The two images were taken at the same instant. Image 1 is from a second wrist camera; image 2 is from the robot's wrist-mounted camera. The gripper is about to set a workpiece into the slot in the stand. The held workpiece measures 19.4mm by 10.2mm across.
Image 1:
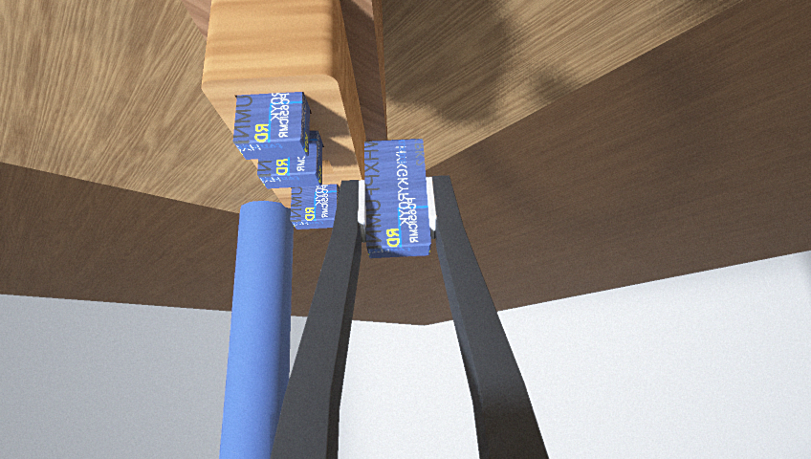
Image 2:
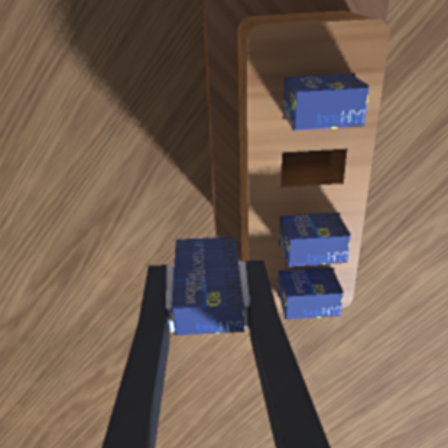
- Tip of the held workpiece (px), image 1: (393, 147)
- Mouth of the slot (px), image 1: (305, 168)
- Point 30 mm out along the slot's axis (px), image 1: (303, 240)
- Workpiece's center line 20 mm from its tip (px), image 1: (396, 200)
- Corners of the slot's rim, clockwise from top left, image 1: (275, 163), (329, 160), (334, 173), (283, 176)
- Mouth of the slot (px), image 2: (313, 168)
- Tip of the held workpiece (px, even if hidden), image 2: (206, 250)
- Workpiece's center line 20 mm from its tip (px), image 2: (207, 284)
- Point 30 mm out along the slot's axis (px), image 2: (335, 205)
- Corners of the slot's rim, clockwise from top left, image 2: (281, 152), (347, 148), (343, 183), (280, 187)
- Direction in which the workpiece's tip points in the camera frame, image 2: [-0.04, -0.61, 0.79]
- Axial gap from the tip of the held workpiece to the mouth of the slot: 6.3 mm
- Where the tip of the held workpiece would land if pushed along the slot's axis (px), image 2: (205, 242)
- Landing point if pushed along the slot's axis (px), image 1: (393, 131)

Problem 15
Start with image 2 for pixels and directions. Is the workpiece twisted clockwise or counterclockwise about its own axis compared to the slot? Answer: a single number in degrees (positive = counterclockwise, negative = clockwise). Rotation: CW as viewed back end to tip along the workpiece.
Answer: -1

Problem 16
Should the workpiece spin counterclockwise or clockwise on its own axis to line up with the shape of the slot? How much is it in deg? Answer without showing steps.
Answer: 1° counterclockwise

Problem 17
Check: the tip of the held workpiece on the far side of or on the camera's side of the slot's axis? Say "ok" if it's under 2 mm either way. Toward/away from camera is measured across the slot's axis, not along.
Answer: Far side

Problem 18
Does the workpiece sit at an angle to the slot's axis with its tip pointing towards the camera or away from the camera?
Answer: Towards

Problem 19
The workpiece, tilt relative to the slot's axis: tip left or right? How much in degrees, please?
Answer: 1° right

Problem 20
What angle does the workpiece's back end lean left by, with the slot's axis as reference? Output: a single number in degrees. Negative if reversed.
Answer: 1

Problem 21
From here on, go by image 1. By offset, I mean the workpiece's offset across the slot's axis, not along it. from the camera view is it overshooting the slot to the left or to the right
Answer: to the right

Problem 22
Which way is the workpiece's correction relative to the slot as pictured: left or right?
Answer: Left

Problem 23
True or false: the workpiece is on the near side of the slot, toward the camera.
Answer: True

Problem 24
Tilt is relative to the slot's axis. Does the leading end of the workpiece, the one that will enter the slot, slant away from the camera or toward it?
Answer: away

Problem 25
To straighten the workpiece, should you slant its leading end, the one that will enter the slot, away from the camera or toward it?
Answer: toward
